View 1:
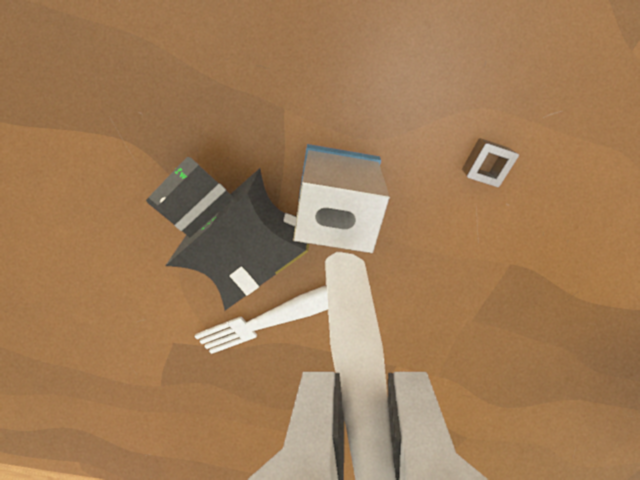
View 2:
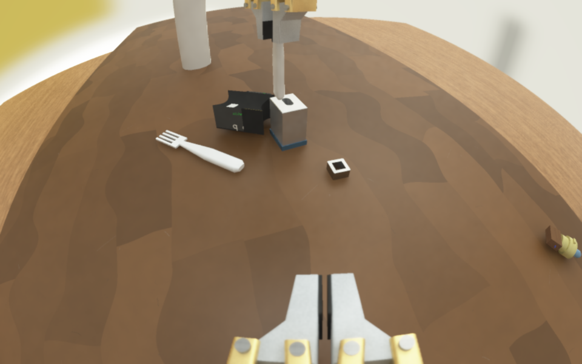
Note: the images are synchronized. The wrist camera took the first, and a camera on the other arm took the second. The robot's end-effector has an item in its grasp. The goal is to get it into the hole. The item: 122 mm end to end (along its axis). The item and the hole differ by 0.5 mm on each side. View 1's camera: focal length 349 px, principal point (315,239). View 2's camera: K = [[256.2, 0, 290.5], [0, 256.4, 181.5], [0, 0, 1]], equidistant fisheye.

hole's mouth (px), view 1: (335,218)
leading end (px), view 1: (344,257)
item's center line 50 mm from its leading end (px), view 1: (360,371)
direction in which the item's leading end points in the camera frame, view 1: [-0.02, -0.57, 0.82]
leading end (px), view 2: (279,97)
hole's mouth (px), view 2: (287,101)
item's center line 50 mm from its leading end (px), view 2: (278,47)
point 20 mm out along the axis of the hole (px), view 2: (287,83)
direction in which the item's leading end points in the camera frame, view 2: [-0.01, 0.64, 0.77]
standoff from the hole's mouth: 9.4 mm
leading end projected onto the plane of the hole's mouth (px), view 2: (279,106)
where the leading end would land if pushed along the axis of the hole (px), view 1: (343,244)

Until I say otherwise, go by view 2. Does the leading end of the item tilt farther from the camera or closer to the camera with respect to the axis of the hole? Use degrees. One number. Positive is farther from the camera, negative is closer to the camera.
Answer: 4

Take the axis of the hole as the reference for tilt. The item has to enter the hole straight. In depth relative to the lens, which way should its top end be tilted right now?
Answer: Away from the lens

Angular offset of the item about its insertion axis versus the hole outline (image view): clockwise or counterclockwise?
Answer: clockwise

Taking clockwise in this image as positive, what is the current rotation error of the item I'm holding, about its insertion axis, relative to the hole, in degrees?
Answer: +3°

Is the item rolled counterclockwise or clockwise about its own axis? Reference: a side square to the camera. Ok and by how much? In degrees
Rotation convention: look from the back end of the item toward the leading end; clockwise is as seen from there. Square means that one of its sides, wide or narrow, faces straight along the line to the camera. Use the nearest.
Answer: Can't tell exactly from this view: probably between 13° counterclockwise and 42° counterclockwise. I'd look again from closer, or from another side.

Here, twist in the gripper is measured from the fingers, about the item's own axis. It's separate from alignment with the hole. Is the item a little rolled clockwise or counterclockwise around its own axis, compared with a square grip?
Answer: clockwise

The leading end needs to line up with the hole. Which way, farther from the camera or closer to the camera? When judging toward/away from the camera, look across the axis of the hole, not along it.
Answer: farther

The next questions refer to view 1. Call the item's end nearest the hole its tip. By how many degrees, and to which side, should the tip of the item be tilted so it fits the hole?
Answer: 3° to the right

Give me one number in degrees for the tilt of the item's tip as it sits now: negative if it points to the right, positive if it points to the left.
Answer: +3°

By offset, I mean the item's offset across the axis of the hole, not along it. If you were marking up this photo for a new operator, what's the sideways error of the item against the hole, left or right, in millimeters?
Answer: Right, 2.9 mm

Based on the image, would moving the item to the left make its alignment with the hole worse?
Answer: No
